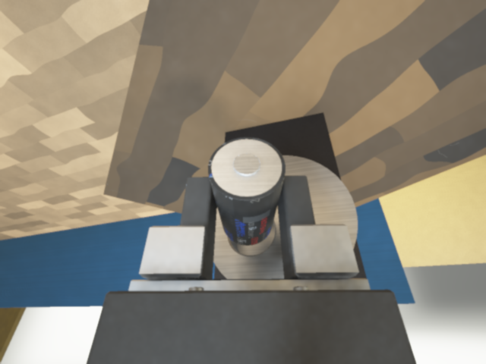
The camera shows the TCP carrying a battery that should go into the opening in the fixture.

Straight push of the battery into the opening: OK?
Not yet. Tilt the battery's tail end 15° left, pivoting on its tip. Shift the battery 3 mm left. Then guide it straight in.
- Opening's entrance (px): (251, 230)
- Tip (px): (247, 220)
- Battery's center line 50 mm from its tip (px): (246, 179)
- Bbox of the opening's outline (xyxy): [228, 209, 274, 254]
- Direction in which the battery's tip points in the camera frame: [0.02, 0.53, 0.85]
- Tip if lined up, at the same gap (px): (243, 220)
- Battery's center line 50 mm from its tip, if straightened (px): (219, 180)
